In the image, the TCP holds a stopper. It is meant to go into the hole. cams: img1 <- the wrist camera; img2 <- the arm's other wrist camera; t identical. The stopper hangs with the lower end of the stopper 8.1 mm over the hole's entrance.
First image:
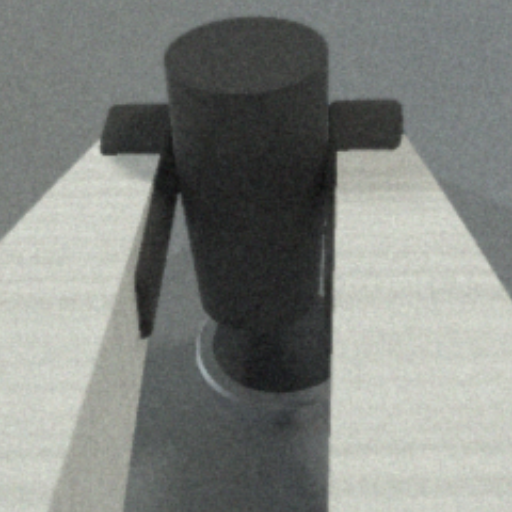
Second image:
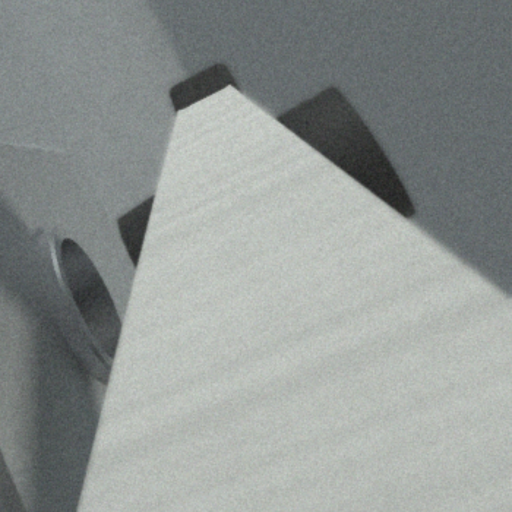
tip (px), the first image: (260, 292)
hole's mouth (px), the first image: (284, 338)
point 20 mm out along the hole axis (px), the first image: (276, 194)
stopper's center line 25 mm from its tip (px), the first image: (248, 91)
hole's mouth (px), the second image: (93, 298)
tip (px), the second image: (144, 266)
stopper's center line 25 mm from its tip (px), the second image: (336, 166)
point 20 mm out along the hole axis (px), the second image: (240, 230)
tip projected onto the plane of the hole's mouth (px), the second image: (85, 294)
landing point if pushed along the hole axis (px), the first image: (263, 349)

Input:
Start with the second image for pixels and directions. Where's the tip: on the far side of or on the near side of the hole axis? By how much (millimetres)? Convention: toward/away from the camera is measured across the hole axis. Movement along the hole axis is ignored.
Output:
near side, 2.6 mm

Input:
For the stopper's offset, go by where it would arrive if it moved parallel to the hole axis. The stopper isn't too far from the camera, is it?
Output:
No, it isn't.

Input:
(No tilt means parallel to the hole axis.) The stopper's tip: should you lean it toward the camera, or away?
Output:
away

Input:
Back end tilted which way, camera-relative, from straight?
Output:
Away from the camera.

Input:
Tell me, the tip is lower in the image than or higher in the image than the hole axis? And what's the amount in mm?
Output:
higher, 0.8 mm

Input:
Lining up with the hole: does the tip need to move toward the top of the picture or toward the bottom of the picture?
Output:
down

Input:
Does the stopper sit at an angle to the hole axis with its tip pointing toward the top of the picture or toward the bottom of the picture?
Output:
down

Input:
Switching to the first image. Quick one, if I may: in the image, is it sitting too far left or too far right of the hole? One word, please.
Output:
left

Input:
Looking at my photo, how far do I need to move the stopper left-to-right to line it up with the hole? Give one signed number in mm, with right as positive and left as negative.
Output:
+2.4 mm
